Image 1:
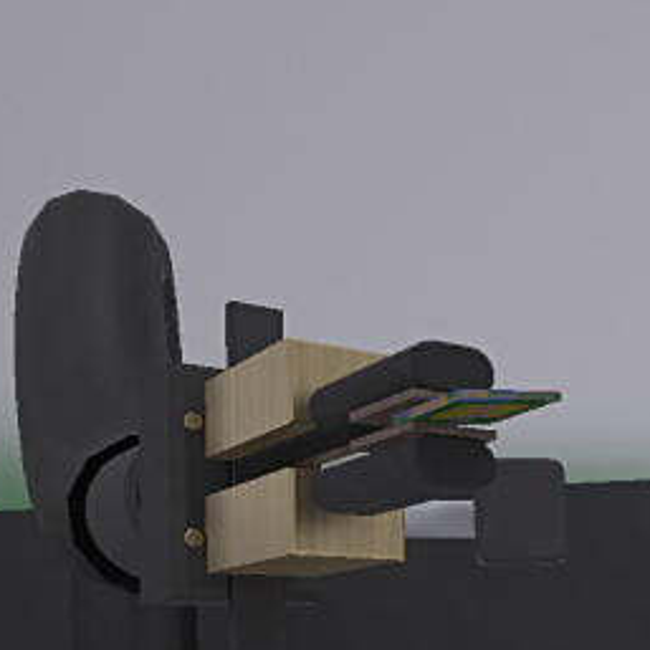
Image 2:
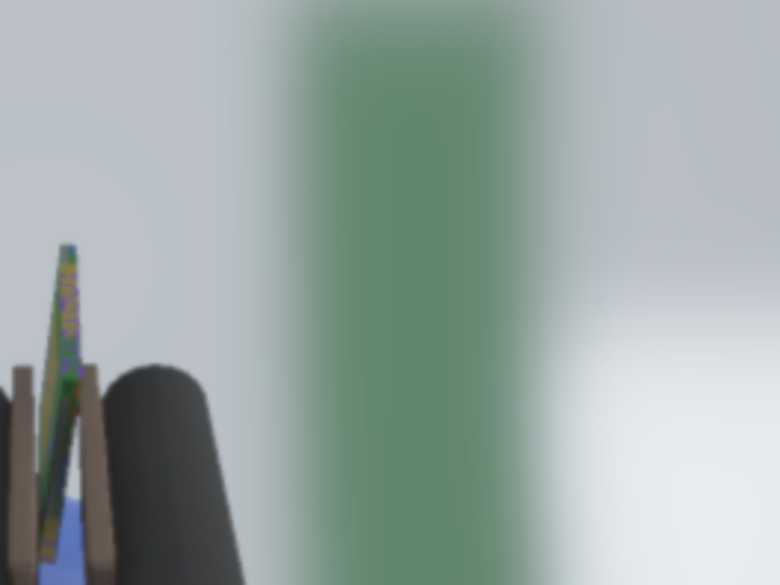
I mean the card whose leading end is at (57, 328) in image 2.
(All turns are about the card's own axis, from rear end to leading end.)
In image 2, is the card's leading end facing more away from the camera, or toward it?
away

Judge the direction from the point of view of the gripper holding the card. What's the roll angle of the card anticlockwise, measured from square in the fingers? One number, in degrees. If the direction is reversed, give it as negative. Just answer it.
-8

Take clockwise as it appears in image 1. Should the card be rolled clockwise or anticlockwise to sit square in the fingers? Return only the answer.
clockwise
